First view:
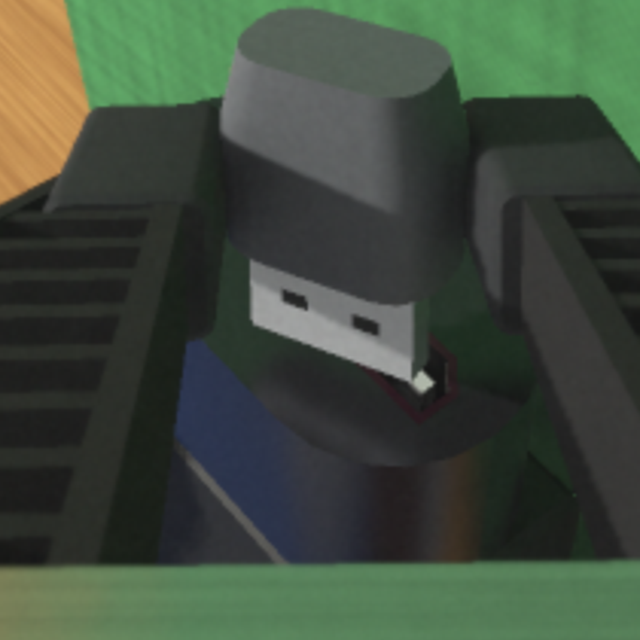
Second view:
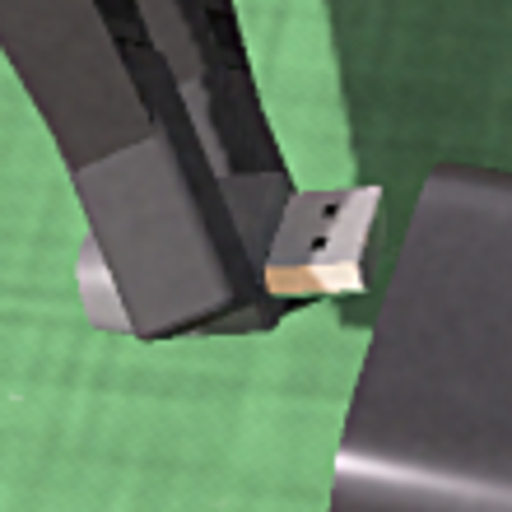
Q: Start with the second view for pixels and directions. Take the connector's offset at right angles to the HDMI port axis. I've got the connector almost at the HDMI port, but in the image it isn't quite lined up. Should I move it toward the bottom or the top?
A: bottom

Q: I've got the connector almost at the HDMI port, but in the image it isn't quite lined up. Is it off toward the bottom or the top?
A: top

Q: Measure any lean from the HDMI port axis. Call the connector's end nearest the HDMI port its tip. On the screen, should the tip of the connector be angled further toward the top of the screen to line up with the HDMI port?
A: No

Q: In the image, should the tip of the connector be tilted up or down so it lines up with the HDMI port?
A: down

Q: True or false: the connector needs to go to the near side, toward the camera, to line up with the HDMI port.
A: False

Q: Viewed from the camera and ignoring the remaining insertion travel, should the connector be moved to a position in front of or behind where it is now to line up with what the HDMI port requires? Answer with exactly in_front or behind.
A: behind
